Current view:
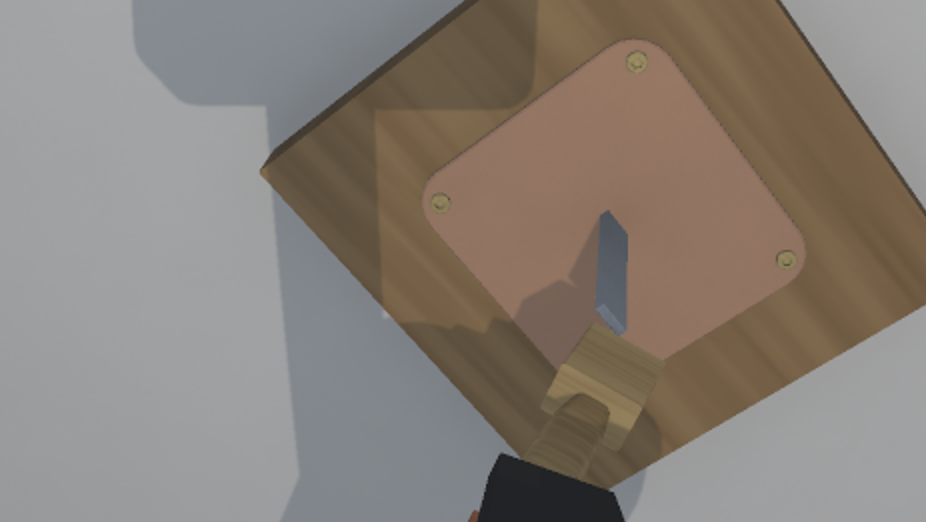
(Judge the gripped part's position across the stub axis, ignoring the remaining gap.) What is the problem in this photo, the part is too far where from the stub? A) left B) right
B
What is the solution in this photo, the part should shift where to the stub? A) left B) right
A
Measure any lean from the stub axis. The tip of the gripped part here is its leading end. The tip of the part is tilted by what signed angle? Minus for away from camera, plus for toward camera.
-4.7°
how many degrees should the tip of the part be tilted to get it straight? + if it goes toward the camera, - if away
+4.7°
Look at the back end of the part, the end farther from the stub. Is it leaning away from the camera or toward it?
Toward it
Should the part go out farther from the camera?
No
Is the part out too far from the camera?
Yes
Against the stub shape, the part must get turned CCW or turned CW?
CW
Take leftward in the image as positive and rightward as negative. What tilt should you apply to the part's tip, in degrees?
14.6°
